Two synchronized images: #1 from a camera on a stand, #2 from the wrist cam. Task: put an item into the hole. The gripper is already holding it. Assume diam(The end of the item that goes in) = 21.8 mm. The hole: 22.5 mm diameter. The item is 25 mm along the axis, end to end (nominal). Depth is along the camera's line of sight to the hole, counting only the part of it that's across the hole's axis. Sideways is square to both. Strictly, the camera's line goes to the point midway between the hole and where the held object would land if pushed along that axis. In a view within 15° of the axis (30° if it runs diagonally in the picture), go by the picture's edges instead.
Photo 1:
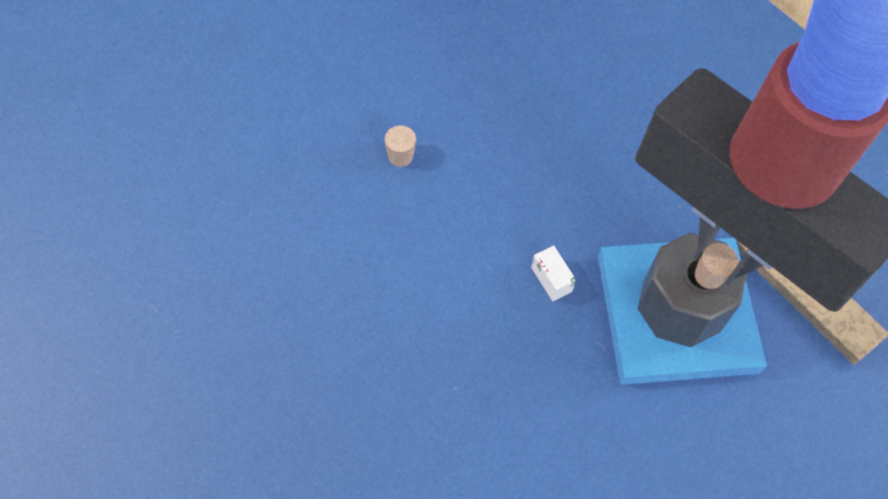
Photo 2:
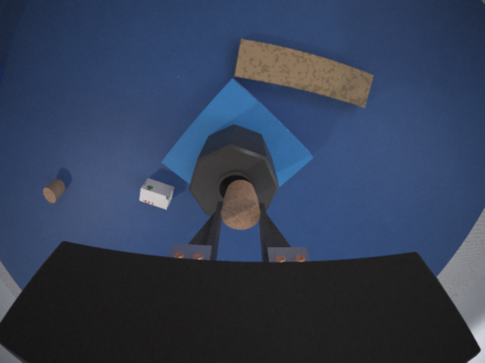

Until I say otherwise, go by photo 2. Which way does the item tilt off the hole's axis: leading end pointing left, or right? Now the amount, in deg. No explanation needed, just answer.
left, 1°
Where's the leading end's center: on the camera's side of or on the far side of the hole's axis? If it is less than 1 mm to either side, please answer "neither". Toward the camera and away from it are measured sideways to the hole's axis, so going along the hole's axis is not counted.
neither
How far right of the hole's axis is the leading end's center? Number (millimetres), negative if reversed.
+3.4
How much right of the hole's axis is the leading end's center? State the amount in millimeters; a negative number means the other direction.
+3.4
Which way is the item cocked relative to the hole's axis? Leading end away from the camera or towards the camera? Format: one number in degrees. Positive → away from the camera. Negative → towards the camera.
+1
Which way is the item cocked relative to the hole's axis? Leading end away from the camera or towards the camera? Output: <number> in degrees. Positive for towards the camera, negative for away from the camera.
-1
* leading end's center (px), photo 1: (709, 275)
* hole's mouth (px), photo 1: (704, 274)
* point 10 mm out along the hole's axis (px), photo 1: (708, 267)
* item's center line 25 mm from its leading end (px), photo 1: (720, 259)
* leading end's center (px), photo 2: (240, 191)
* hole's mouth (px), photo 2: (235, 189)
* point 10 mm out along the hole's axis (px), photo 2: (235, 197)
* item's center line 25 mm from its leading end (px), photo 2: (240, 214)
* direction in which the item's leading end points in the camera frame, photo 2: [-0.01, -0.49, 0.87]
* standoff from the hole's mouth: 2.5 mm
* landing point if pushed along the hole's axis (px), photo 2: (240, 190)
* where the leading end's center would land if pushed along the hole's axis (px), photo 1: (708, 277)
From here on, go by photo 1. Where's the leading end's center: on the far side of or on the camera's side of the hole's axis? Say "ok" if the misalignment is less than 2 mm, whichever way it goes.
ok
